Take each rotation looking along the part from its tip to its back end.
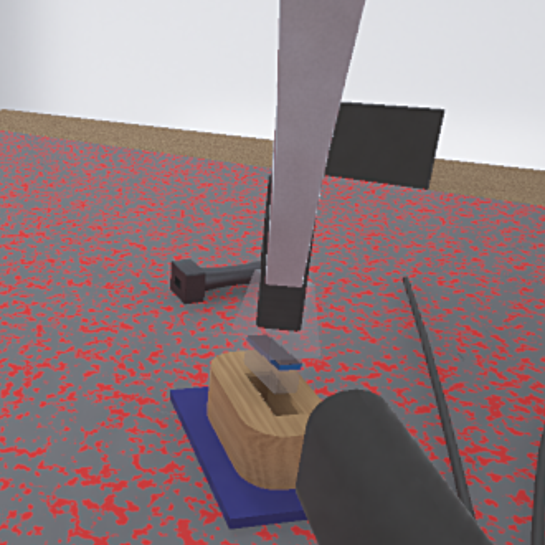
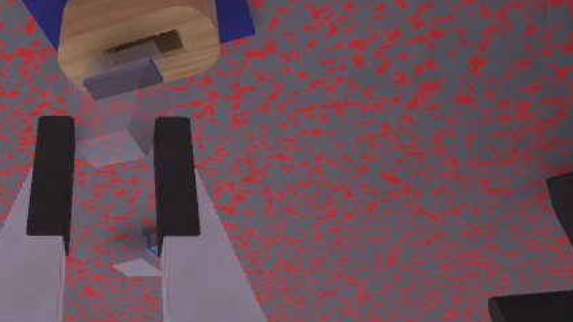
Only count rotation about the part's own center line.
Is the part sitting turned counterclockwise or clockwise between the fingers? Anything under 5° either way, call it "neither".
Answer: Clockwise
